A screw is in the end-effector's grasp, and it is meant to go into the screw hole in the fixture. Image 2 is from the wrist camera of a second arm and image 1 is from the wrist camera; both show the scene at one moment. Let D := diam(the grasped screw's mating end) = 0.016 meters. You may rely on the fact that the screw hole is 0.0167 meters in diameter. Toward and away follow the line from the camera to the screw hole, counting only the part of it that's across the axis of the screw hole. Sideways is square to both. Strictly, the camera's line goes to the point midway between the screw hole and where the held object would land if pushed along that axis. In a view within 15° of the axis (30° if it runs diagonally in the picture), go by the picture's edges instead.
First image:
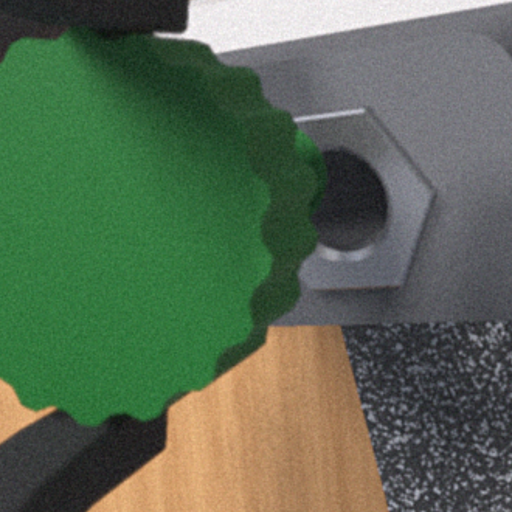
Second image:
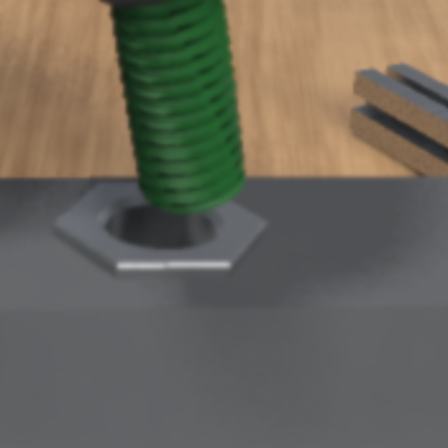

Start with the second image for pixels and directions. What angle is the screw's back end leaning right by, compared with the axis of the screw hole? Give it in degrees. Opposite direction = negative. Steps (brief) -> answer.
Tip at [192, 182]
20 mm back along its center line: [175, 64]
If it were straight, that would be at [201, 50]
The difference has a component of 24.9 px left
At about 7.23 px/mm, that's 24.9 / 7.23 = 3.4 mm
Its back end leans asin(3.4 / 20) = 10° that way, so its tip points right
Answer: -10
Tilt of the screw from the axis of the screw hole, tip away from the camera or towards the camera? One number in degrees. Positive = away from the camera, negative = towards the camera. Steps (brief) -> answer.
If it were straight, the screw would be seen about 66° from end-on
It's seen about 54° from end-on
Its back end leans 66 - 54 = 12° towards the camera, so its tip points away from the camera
Answer: 12
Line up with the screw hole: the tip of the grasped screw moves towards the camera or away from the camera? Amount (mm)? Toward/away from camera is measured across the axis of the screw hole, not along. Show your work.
The second image: tip at [192, 182], screw hole at [161, 221]
The first image: tip at [277, 175], screw hole at [335, 203]
Let g be the gap along the axis, d the offset away from the second image's camera, and s the offset to the right in the second image
s ≈ 4.3 mm
In the second image it looks 5.8 mm out along the axis: 0.9 g + 0.43 d = 5.8
In the first image it looks -8.3 mm across the axis (down is positive): 0.81 d - 0.59 s = -8.3
Solving: g = 9.8 mm, d = -7.1 mm
Answer: away, 7.1 mm
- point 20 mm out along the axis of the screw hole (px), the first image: [274, 247]
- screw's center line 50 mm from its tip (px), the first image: [123, 216]
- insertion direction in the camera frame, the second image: [-0.04, 0.93, 0.38]
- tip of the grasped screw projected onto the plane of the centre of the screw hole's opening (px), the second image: [188, 244]
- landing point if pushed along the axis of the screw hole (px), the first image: [307, 157]
